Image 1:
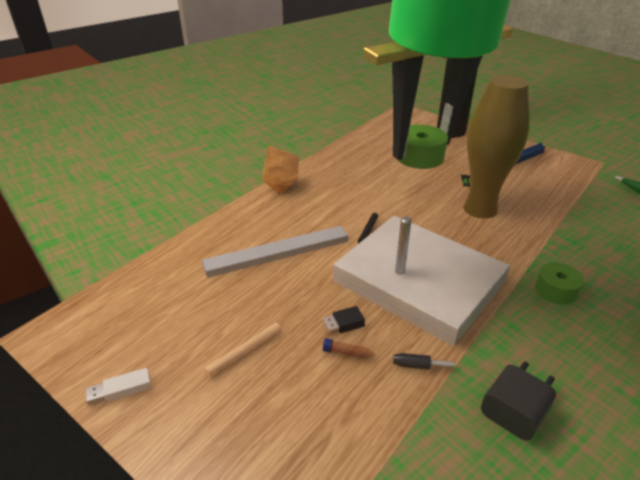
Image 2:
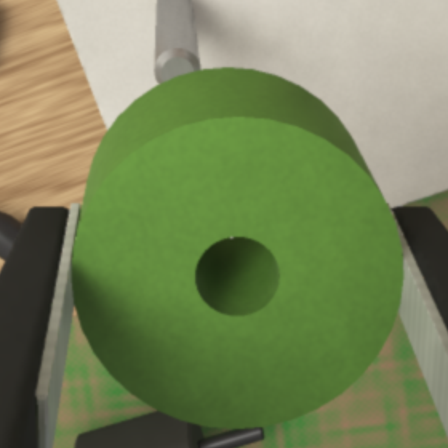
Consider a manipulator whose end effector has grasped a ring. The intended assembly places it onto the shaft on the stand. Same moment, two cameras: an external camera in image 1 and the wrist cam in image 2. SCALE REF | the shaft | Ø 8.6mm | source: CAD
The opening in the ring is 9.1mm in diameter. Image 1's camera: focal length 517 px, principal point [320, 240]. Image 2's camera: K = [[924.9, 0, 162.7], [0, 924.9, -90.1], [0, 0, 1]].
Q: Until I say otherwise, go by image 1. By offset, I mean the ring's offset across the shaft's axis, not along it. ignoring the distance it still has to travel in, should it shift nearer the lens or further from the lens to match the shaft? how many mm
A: nearer the lens, 4 mm

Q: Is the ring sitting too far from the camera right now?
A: Yes

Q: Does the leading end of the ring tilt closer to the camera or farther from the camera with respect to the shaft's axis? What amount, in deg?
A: 0°

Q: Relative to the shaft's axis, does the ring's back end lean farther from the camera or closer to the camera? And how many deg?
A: 0°
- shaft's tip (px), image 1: [406, 218]
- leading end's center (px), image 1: [419, 157]
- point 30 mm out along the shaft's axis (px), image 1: [410, 185]
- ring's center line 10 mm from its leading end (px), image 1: [421, 144]
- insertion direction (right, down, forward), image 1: [0.00, 0.79, 0.61]
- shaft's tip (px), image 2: [177, 72]
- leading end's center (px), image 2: [226, 203]
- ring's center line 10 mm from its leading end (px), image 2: [232, 242]
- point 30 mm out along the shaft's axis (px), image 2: [180, 134]
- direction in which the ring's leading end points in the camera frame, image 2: [0.00, -0.13, 0.99]
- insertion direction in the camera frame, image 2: [0.00, -0.13, 0.99]
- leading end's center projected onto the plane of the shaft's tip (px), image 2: [207, 73]
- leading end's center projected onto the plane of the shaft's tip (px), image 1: [411, 216]
